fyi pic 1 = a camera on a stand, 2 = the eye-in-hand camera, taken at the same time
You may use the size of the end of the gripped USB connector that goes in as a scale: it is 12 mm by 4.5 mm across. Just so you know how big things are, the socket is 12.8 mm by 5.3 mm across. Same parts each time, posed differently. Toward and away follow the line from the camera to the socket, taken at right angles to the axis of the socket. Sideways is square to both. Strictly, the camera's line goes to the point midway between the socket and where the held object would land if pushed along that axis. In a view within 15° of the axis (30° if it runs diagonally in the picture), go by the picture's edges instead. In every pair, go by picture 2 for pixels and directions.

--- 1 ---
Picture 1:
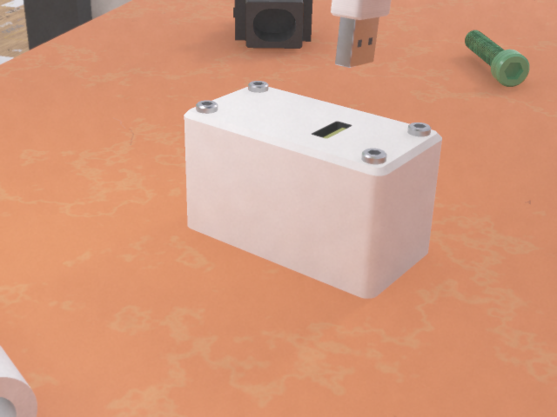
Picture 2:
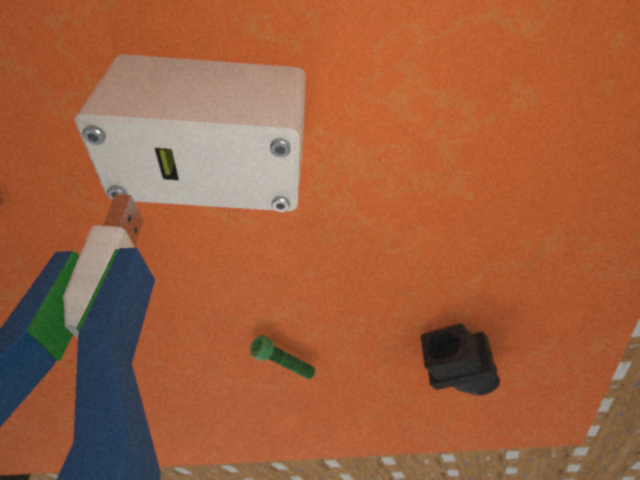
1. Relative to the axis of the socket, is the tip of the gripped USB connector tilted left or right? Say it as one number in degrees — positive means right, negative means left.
-3

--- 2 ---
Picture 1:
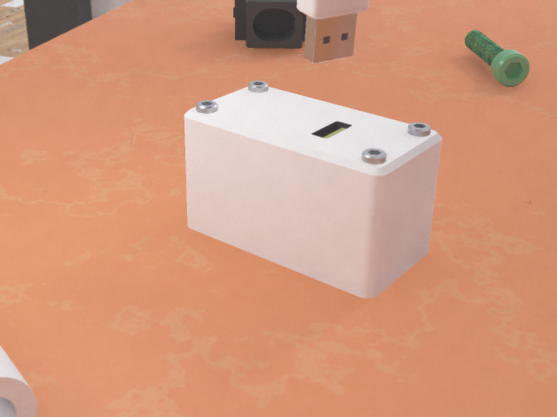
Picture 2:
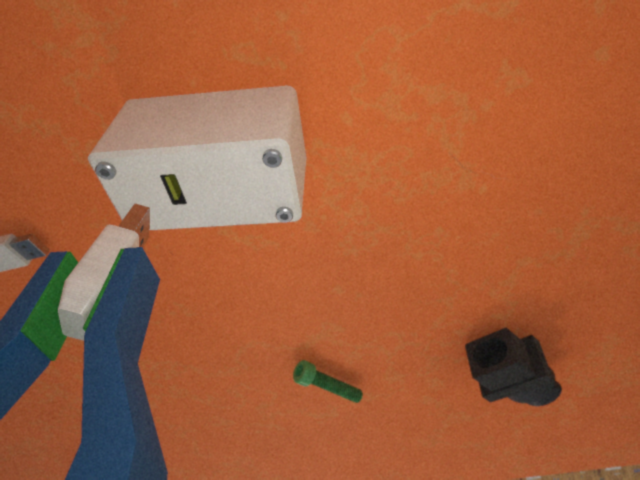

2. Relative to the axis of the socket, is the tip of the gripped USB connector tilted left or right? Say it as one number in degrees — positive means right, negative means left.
6

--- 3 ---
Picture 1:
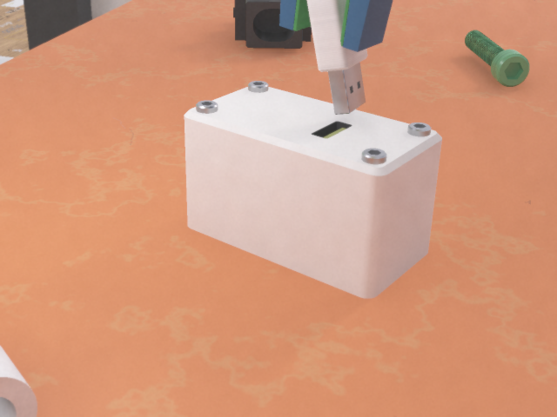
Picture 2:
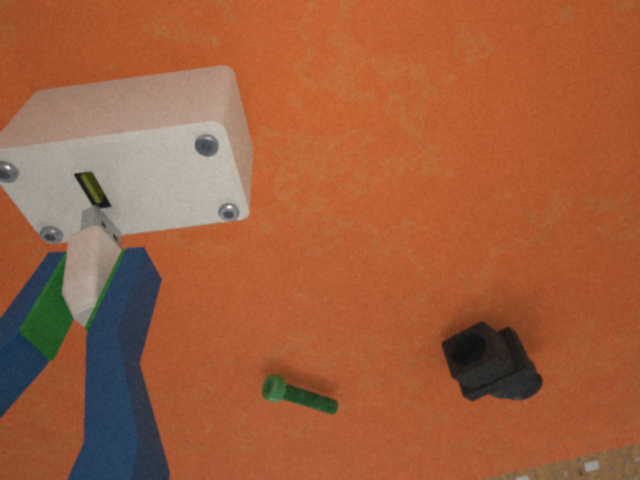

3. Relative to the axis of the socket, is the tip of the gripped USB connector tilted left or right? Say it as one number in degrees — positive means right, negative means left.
-11
